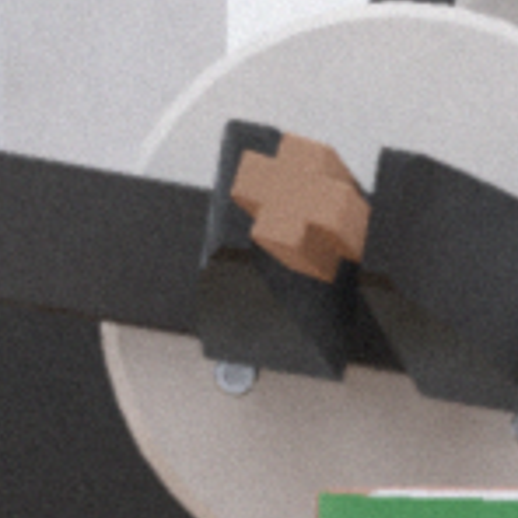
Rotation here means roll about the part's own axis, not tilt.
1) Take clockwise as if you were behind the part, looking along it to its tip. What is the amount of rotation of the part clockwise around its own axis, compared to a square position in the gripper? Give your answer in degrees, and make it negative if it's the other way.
-8.8

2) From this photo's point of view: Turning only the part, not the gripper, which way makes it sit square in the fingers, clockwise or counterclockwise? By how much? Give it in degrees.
8.8 degrees counterclockwise

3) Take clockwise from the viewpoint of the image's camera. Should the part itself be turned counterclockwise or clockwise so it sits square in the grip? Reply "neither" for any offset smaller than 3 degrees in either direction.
counterclockwise
